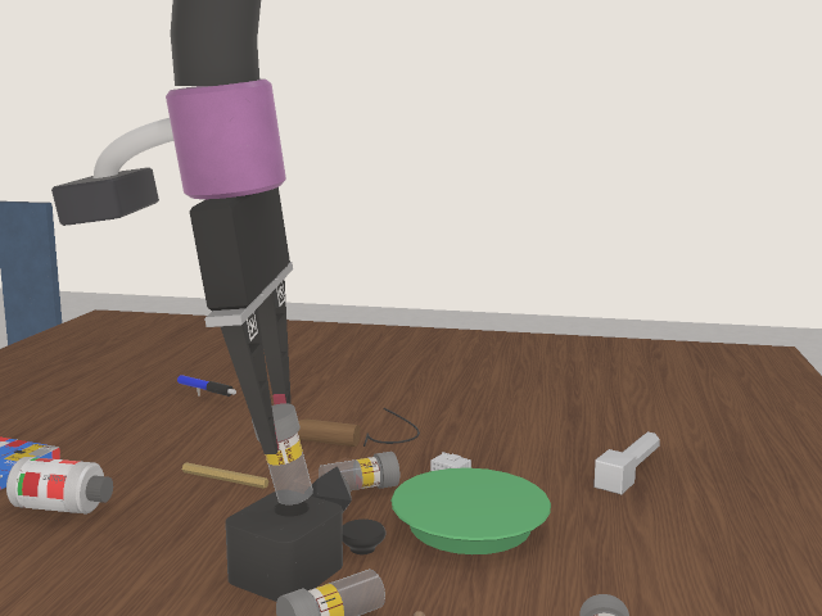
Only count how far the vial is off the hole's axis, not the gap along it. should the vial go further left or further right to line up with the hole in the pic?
further left

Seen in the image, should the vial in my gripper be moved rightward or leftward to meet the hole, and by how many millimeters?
Leftward, 3.1 mm

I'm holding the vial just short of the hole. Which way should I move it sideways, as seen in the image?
Left.

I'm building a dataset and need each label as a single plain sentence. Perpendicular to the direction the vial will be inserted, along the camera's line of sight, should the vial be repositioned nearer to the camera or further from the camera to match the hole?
It should be repositioned further from the camera.

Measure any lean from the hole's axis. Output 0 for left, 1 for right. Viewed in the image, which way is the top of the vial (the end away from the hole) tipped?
0
